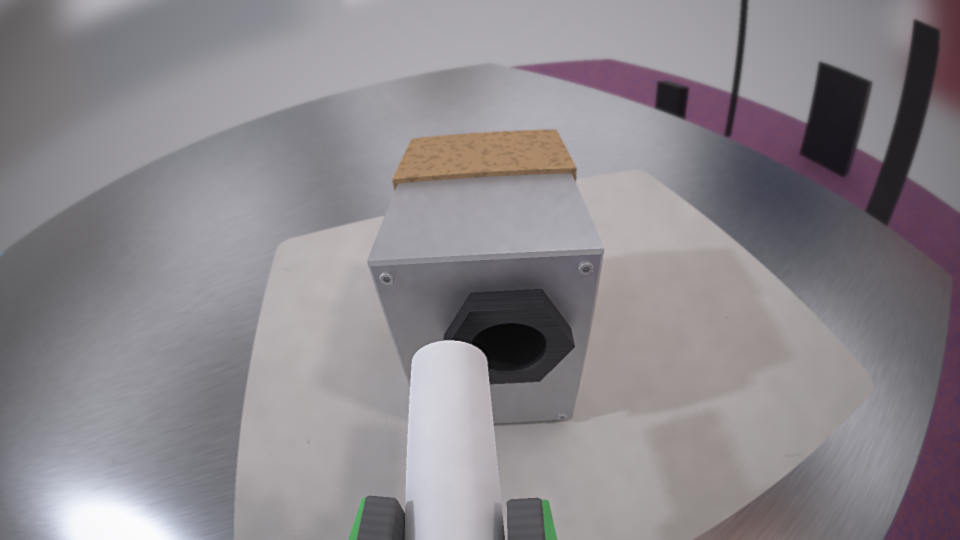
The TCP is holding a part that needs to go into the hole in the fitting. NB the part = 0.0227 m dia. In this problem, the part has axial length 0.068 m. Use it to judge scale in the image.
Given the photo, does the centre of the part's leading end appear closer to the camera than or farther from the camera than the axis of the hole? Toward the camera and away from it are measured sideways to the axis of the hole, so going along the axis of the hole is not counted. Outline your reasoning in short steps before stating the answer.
Tip at [449, 365], hole at [508, 350]
Gap along the axis ≈ 9.0 mm
Pushed straight in, it lands at [451, 342]
Its miss has a component of 7.8 px closer to the camera
Scale that way ≈ 2.0 px/mm
Offset = 7.8 / 2.0 = 3.9 mm
Answer: closer

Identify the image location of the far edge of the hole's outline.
[506, 373]

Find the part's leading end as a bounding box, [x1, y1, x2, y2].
[411, 340, 487, 386]

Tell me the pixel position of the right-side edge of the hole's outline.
[546, 350]

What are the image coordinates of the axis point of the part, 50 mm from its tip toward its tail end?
[454, 531]

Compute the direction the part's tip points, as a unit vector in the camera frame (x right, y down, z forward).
[-0.07, -0.62, 0.78]

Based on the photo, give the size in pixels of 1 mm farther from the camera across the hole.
2.0

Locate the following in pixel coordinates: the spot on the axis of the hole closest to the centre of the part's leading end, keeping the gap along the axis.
[510, 373]

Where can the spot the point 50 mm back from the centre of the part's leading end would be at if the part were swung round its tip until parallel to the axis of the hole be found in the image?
[438, 531]

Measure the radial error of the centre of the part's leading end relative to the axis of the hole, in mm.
18.8 mm
